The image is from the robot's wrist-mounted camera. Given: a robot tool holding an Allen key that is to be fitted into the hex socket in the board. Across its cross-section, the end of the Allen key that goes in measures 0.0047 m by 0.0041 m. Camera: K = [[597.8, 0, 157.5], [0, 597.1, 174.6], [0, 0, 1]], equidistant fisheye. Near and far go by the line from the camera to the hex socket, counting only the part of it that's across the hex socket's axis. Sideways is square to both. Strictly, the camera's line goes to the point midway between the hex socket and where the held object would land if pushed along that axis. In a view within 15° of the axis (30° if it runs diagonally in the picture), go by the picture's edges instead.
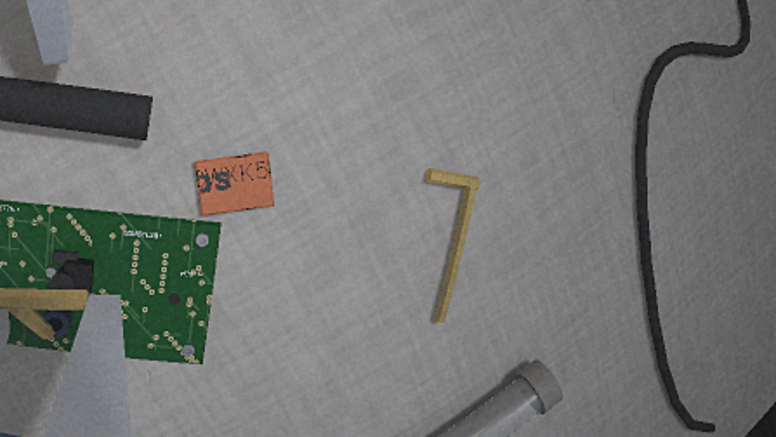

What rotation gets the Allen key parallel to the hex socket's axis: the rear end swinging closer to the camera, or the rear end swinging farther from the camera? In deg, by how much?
Farther, 29°
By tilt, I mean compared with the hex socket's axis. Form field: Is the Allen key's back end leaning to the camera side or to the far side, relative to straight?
The back end leans 29° to the camera side.
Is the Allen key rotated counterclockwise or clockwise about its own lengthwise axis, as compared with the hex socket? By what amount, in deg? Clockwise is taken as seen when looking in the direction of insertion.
Hard to tell from this view: somewhere between 0° and 30° counterclockwise. I'd look again from closer, or from another side.
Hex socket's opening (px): [55, 324]
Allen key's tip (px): [47, 332]
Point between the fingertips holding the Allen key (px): [49, 313]
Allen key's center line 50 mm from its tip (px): [8, 297]
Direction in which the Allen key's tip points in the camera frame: [-0.01, 0.40, 0.92]
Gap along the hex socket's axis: 7.1 mm
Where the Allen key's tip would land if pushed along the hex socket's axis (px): [51, 324]
